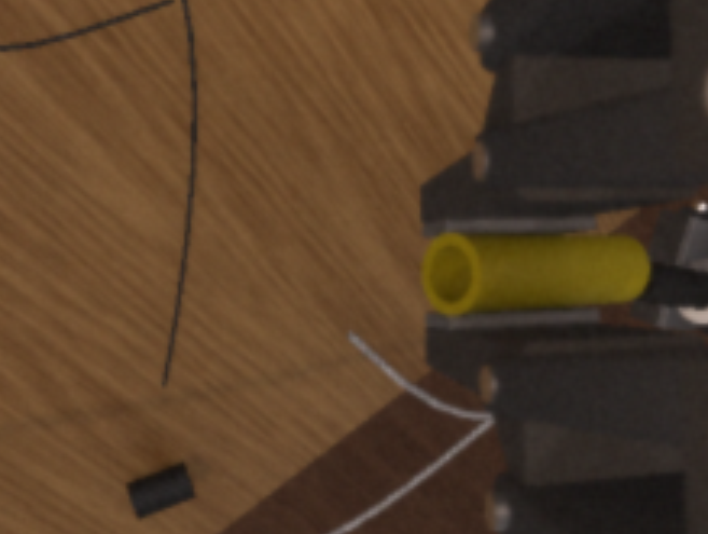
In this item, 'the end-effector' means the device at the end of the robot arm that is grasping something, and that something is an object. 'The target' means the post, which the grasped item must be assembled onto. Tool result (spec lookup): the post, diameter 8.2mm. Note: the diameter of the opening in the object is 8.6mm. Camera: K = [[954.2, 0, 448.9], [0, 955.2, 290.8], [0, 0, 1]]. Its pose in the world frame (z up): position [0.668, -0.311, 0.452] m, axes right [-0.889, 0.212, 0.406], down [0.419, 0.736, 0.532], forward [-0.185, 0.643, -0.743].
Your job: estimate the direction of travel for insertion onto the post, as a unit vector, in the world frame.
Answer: [-0.71, 0.67, -0.22]

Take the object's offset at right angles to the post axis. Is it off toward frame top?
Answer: Yes

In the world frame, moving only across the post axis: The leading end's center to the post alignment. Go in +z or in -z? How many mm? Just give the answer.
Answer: +z, 1.0 mm

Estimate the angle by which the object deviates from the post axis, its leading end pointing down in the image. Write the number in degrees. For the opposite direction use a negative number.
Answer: -6.5

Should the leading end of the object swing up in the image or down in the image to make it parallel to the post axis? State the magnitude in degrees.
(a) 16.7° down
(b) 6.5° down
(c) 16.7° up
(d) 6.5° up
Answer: b
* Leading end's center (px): [621, 268]
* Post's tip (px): [640, 281]
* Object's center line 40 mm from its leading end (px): [470, 273]
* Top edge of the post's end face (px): [643, 264]
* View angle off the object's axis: 33.8°
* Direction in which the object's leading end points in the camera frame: [0.69, -0.04, 0.72]
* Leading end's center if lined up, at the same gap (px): [620, 278]
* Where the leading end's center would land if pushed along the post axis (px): [640, 271]
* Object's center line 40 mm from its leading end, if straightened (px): [473, 243]
